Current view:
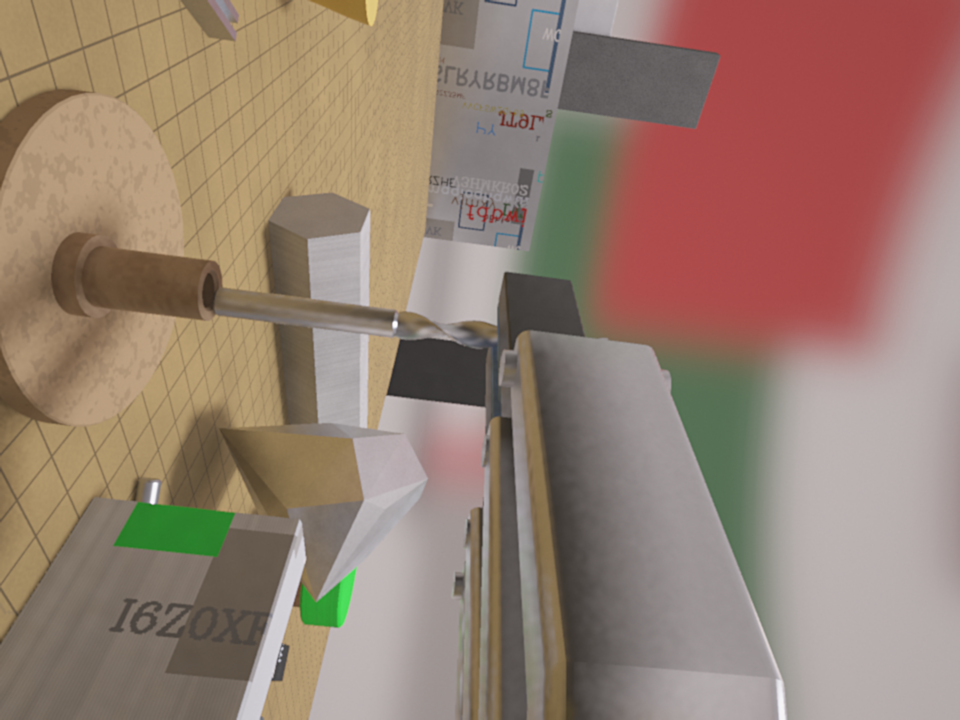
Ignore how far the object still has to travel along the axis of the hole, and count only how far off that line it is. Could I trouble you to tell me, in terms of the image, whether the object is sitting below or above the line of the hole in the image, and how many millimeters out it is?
Below, 2 mm
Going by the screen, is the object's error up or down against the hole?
The error is down on the screen.
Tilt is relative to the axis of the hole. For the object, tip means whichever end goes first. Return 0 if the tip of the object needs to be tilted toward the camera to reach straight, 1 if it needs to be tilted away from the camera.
1
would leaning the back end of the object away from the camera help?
no
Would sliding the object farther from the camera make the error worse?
Yes
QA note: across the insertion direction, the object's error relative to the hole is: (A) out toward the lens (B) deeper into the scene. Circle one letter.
B
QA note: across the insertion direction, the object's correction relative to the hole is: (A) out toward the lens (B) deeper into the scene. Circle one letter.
A
